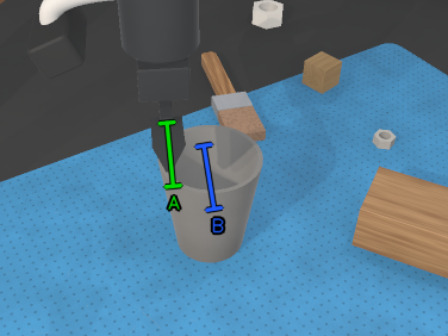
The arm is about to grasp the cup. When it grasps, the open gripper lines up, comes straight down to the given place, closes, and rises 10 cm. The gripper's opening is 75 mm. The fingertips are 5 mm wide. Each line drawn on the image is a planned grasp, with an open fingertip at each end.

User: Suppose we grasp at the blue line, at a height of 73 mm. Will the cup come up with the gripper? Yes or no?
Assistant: No
